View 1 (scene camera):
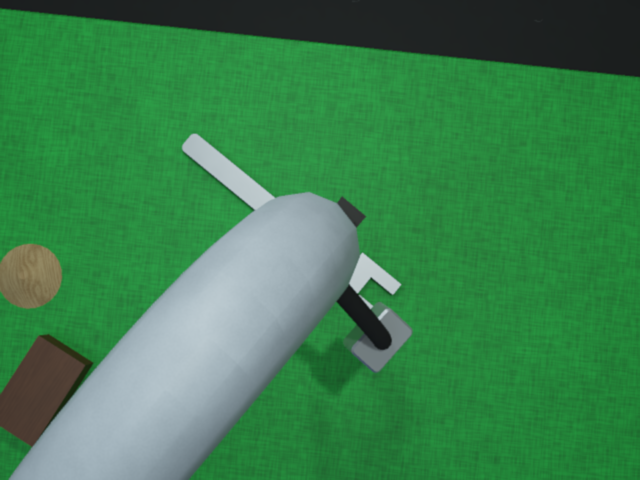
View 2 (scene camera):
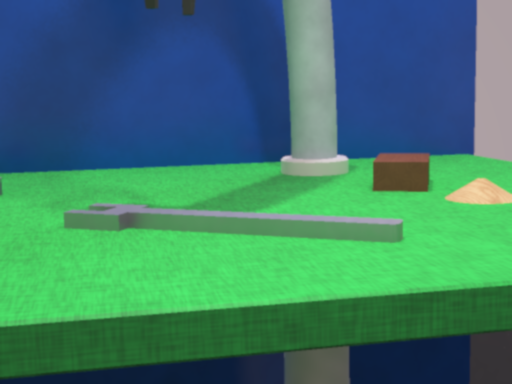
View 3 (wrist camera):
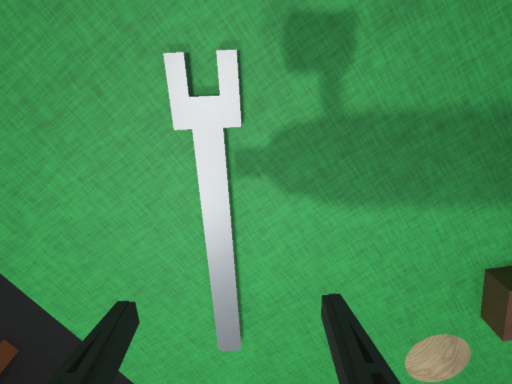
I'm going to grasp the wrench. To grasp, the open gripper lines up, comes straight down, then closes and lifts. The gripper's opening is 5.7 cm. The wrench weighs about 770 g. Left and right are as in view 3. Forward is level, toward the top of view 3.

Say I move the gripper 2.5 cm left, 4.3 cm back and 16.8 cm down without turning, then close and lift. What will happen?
It's held firmly, and lifts cleanly.
